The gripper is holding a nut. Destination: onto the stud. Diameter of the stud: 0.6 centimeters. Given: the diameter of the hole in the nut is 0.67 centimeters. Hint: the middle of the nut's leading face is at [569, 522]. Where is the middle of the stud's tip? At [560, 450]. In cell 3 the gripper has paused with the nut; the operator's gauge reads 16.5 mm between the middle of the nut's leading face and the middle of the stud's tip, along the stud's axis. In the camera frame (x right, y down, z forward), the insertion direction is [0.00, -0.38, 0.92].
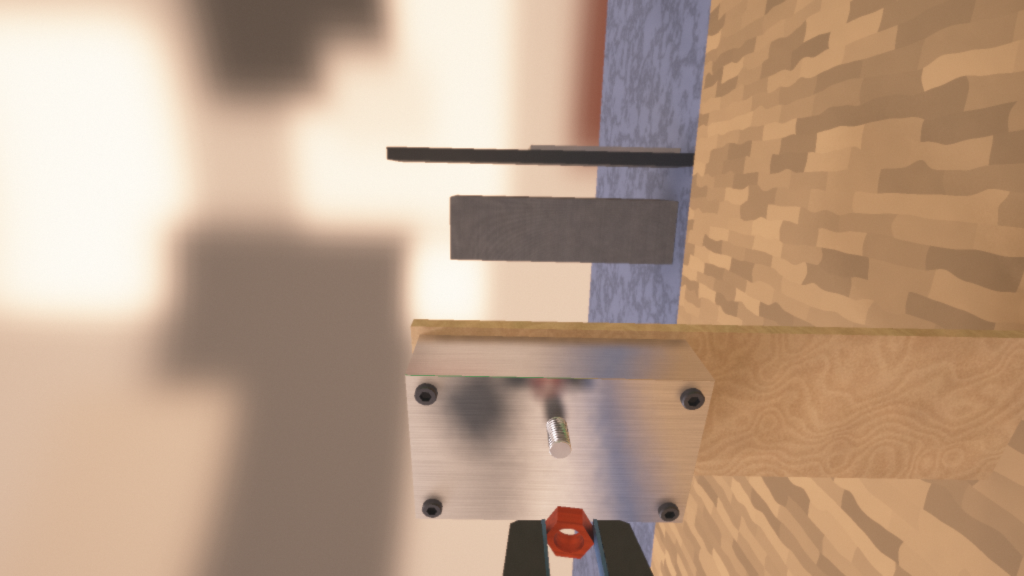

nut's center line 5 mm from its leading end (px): [568, 540]

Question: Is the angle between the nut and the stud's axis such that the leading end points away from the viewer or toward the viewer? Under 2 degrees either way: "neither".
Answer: away

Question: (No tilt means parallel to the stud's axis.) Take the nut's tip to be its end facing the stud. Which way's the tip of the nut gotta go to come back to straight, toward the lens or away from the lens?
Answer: Toward

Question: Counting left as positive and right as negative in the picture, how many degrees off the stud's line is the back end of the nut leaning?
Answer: 7°
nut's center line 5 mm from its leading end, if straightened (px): [571, 542]

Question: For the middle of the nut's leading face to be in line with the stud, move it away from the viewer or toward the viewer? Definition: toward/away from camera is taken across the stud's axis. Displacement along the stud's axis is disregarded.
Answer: toward

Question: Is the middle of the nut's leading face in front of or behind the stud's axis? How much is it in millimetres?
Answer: 6.5 mm behind
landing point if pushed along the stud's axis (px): [561, 469]
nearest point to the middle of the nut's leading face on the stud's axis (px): [568, 501]
